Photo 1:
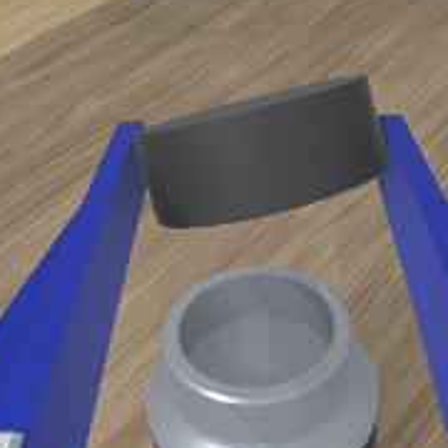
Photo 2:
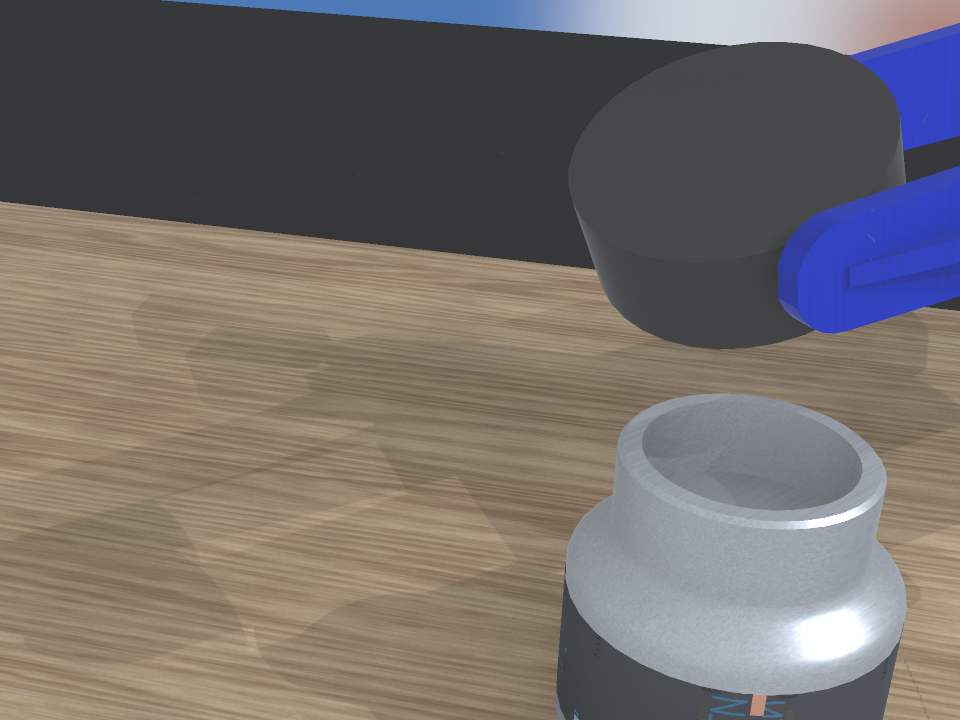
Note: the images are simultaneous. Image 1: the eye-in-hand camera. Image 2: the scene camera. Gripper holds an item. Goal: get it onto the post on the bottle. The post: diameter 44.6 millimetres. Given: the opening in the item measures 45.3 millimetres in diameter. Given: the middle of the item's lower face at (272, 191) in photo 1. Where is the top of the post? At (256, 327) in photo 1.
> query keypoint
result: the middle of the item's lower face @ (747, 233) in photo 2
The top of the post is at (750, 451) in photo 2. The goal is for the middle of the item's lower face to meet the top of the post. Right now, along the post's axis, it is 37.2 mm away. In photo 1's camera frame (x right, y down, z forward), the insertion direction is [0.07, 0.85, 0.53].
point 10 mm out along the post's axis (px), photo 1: (253, 296)
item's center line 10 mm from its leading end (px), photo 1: (260, 144)
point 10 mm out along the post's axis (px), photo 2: (758, 399)
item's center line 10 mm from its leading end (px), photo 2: (736, 187)
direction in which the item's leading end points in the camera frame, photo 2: [0.30, 0.65, 0.70]
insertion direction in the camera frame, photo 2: [-0.03, 0.90, 0.43]
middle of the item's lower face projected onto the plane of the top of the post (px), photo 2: (719, 438)
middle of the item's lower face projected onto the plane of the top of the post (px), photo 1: (279, 318)
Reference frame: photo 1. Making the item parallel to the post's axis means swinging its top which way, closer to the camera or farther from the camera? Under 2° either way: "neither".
closer
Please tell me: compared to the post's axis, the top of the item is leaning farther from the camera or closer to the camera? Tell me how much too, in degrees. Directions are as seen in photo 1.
27° farther
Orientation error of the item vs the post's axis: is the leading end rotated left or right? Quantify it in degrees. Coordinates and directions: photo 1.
10° right
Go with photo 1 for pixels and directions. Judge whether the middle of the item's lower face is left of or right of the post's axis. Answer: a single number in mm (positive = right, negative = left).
6
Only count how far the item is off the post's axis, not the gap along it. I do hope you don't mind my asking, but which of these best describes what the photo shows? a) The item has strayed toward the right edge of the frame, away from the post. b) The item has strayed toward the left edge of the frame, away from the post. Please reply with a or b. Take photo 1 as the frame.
a
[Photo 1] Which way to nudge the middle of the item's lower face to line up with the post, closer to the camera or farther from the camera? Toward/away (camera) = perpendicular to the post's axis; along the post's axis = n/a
closer
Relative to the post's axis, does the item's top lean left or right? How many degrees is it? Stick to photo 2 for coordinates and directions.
14° left
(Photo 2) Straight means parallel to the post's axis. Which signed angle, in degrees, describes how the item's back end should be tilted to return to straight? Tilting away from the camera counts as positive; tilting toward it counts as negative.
+26°
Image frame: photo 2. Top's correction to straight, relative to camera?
26° away from the camera.
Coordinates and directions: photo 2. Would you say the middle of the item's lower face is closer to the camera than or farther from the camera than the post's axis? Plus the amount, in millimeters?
3 mm farther
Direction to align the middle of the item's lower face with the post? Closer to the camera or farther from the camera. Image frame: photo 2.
closer
